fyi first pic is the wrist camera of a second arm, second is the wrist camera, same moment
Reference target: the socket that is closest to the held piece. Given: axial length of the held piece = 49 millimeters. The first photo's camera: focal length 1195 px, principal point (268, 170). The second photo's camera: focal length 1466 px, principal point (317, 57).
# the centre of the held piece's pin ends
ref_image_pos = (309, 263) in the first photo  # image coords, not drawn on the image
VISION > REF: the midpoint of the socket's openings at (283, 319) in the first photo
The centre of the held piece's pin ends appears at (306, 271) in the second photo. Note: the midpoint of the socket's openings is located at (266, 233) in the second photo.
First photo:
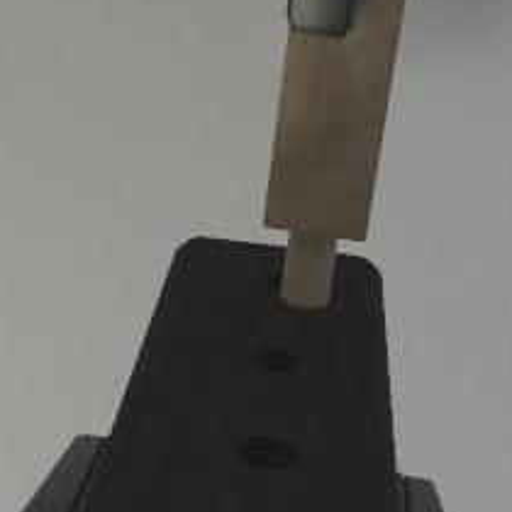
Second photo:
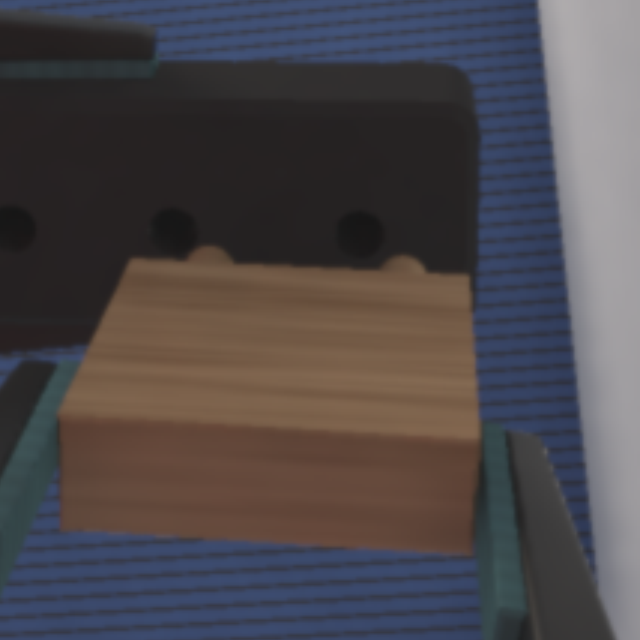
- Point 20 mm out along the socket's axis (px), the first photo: (300, 178)
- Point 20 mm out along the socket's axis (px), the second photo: (250, 296)
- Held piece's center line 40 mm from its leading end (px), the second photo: (275, 436)
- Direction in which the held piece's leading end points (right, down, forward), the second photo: [0.07, -0.27, 0.96]
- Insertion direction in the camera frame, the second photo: [0.06, -0.25, 0.97]
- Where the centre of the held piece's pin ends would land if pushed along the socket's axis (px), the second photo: (309, 253)
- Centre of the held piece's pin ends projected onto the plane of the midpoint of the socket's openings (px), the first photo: (304, 304)
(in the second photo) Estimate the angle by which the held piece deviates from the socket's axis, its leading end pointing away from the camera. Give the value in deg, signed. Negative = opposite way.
-1
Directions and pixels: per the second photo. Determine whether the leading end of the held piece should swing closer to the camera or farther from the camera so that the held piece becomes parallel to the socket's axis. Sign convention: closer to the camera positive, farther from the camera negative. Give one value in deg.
-1
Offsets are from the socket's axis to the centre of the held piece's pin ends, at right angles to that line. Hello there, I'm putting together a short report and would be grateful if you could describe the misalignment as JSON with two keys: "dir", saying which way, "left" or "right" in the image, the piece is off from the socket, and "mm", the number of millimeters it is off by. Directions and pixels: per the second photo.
{"dir": "right", "mm": 6.0}
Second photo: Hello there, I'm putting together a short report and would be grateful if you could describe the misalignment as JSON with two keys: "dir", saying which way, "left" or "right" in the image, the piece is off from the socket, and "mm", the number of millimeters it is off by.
{"dir": "right", "mm": 6.0}
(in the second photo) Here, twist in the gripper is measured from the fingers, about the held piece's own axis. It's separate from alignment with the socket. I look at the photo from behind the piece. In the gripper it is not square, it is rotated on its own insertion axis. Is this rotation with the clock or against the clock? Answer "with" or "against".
against
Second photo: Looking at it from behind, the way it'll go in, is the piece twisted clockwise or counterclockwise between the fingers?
counterclockwise
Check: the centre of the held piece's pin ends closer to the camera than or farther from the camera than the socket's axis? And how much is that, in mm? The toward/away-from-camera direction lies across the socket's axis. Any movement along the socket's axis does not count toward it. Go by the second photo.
Farther, 1.5 mm
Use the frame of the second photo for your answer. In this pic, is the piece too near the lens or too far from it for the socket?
Too far
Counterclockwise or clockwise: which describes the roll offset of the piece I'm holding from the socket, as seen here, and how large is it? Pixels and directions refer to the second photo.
Clockwise, 2°.
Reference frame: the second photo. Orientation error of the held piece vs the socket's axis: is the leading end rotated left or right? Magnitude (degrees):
0 deg
